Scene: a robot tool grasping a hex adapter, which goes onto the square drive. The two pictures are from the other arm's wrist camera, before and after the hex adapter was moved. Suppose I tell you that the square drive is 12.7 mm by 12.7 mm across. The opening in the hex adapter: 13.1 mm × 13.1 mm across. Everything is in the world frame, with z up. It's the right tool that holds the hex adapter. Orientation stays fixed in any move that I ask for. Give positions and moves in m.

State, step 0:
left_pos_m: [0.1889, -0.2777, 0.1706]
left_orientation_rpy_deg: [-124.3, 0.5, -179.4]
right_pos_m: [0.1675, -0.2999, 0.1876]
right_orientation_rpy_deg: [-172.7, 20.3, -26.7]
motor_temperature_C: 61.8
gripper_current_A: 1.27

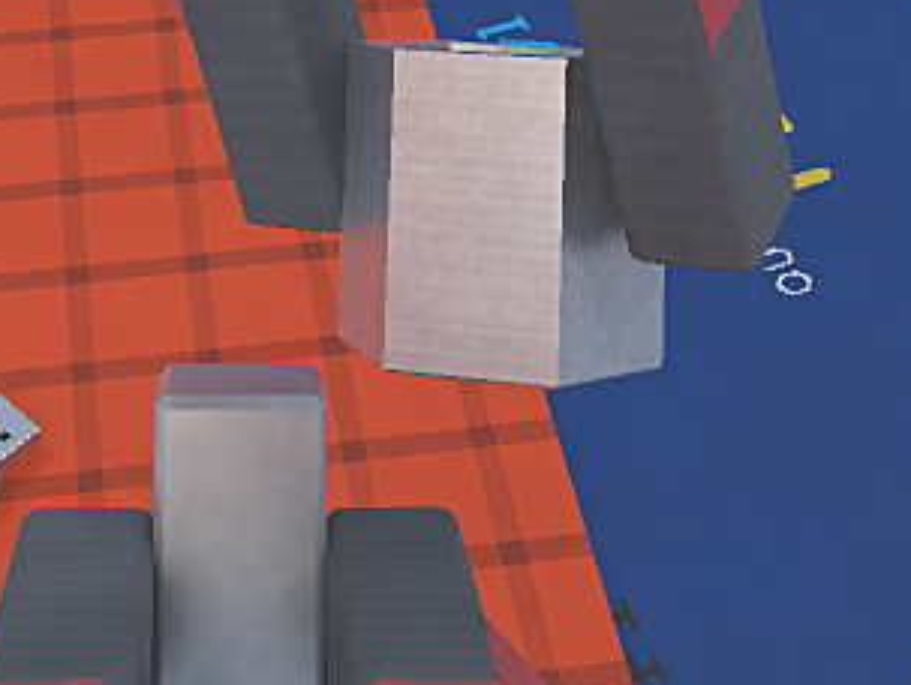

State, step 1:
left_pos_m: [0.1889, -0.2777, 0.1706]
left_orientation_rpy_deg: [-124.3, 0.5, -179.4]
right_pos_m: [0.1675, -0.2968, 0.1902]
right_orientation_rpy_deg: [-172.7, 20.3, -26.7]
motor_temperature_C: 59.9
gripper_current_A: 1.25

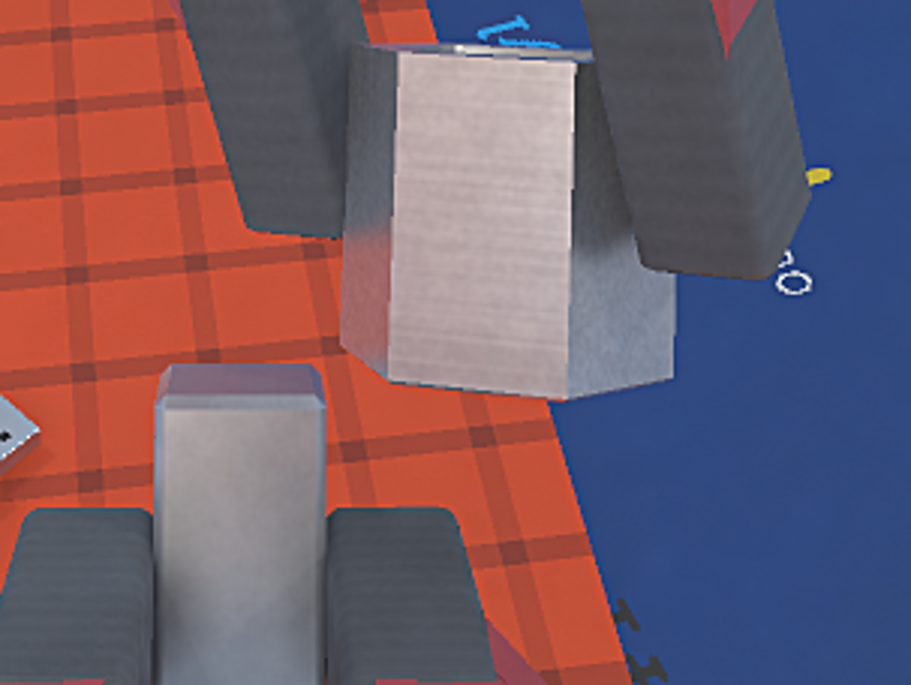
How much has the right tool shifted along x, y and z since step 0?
[0.0000, 0.0031, 0.0026]
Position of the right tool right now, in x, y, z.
[0.1675, -0.2968, 0.1902]
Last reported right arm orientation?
[-172.7, 20.3, -26.7]
